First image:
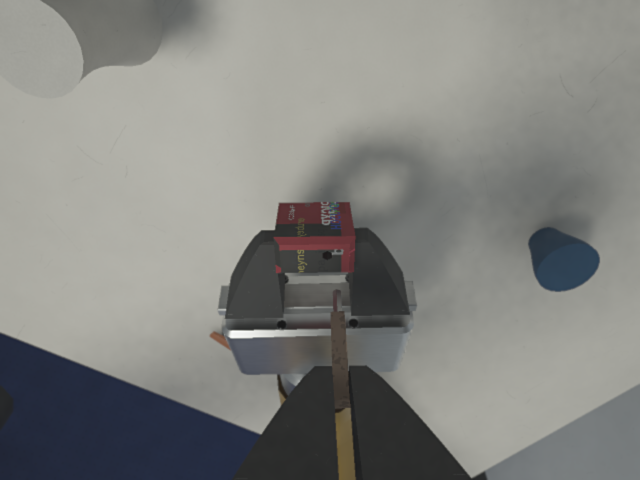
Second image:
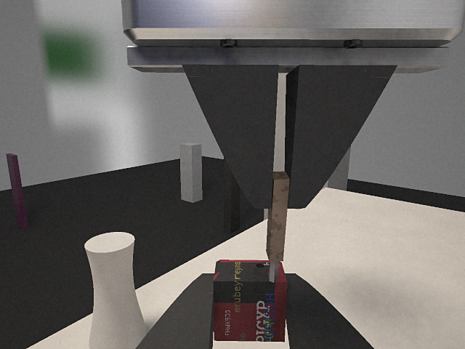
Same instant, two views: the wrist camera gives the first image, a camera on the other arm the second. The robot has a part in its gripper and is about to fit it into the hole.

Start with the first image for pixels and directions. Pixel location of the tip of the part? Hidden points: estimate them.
(336, 291)
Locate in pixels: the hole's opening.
(327, 255)
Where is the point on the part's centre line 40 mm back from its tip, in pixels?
(341, 386)
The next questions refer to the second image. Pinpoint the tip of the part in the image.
(272, 279)
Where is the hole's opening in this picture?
(260, 265)
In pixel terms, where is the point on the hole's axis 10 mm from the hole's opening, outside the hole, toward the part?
(260, 244)
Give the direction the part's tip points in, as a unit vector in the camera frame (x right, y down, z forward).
[0.01, 0.91, 0.42]
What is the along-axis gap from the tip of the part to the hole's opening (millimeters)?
2.5 mm
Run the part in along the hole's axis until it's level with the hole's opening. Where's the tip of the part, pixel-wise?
(272, 285)
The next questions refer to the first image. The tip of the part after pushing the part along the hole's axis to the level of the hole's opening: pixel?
(336, 287)
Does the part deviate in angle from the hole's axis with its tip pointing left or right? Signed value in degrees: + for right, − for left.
+1
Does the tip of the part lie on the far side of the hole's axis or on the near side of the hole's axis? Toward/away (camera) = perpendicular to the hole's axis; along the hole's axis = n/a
far side
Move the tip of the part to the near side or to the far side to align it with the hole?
near side
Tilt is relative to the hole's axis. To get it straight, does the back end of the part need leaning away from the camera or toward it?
Toward the camera
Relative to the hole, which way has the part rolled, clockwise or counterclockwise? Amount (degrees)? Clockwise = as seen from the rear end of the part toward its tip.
Hard to tell from this view: somewhere between 2° counterclockwise and 31° counterclockwise. I'd look again from closer, or from another side.
